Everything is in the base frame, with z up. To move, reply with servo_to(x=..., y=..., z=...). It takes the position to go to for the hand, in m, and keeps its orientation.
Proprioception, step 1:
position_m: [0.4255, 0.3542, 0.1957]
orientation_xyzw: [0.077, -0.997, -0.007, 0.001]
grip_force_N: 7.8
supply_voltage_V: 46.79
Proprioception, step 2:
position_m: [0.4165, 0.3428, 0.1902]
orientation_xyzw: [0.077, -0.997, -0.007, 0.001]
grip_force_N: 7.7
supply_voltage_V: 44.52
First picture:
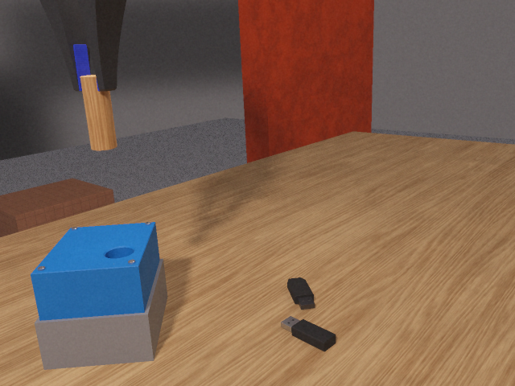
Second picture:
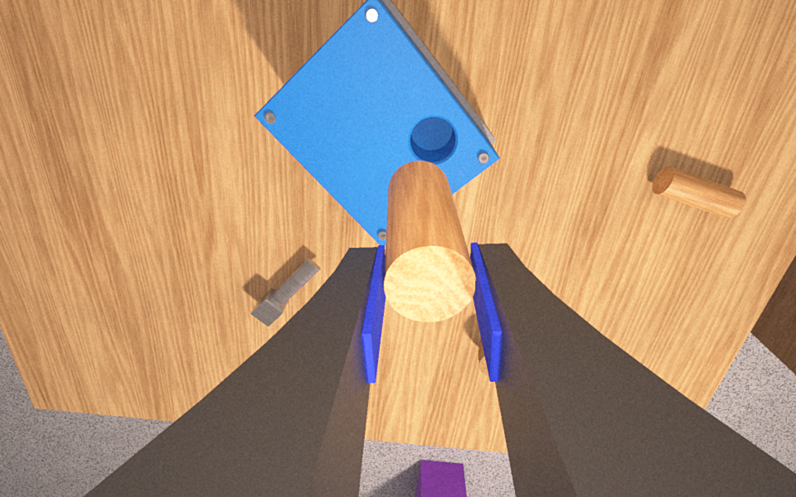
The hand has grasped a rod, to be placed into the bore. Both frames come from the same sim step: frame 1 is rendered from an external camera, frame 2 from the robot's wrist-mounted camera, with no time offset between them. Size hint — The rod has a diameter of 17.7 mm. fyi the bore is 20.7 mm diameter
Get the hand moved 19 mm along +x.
servo_to(x=0.4355, y=0.3428, z=0.1902)

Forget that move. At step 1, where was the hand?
[0.4255, 0.3542, 0.1957]
